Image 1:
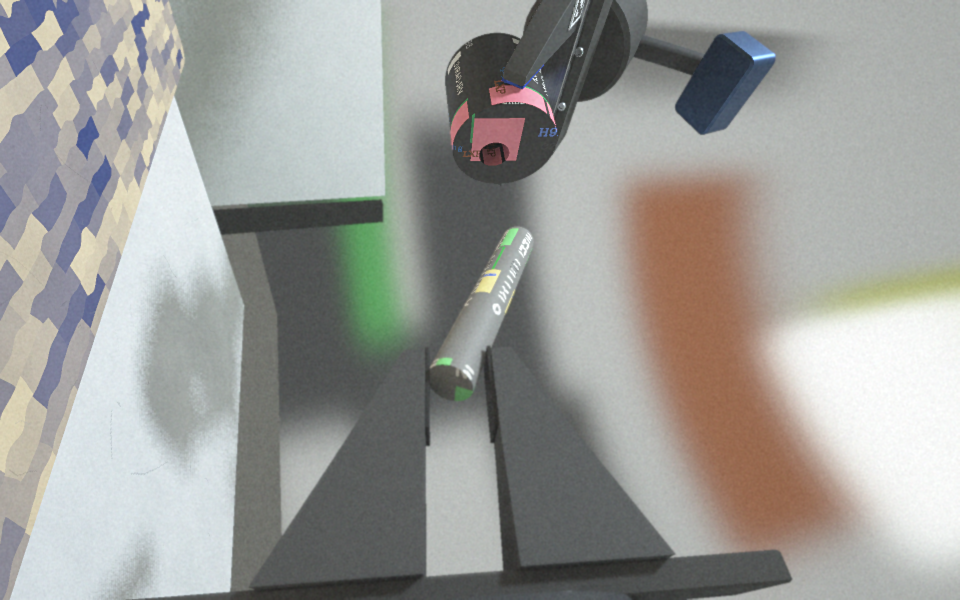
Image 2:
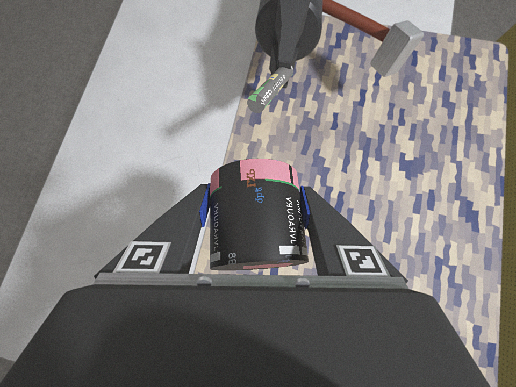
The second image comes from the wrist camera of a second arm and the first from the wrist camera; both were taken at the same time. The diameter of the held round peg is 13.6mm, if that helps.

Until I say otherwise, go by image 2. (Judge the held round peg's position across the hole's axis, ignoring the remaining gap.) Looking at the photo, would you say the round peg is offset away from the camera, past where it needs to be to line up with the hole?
No
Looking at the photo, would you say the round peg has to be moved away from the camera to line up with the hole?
Yes
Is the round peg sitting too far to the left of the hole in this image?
No
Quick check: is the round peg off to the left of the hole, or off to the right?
It's off to the right.
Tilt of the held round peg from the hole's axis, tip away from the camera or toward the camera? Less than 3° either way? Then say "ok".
Toward
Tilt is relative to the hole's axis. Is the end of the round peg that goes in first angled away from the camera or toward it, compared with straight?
toward
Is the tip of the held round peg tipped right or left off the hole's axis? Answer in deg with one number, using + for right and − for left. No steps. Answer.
-22
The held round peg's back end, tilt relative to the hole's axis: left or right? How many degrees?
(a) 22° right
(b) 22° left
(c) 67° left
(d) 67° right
a
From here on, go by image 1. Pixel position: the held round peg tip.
[518, 241]
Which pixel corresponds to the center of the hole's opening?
[494, 154]
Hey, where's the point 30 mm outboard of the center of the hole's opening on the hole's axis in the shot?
[501, 200]
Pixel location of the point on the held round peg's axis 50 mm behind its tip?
[487, 305]
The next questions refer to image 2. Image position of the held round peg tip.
[255, 104]
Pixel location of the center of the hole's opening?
[246, 182]
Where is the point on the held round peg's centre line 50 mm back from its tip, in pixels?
[275, 82]
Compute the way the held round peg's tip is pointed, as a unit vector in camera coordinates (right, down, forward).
[-0.32, 0.62, -0.71]
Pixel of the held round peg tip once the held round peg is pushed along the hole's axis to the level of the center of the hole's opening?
[261, 180]
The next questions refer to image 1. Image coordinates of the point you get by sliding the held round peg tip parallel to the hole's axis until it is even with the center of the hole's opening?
[499, 139]
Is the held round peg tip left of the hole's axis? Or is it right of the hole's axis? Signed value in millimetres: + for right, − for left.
4.1
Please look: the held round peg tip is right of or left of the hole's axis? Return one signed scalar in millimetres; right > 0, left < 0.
4.1
